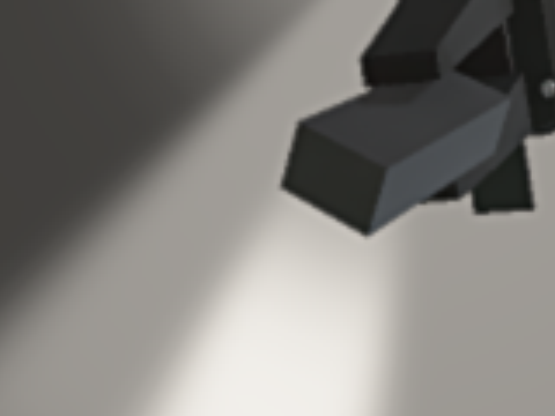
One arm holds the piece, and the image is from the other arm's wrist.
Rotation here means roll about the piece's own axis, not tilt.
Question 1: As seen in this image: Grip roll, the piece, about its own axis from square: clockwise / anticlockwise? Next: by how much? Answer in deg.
clockwise, 27°
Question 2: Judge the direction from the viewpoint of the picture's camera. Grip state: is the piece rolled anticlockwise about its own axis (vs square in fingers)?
no
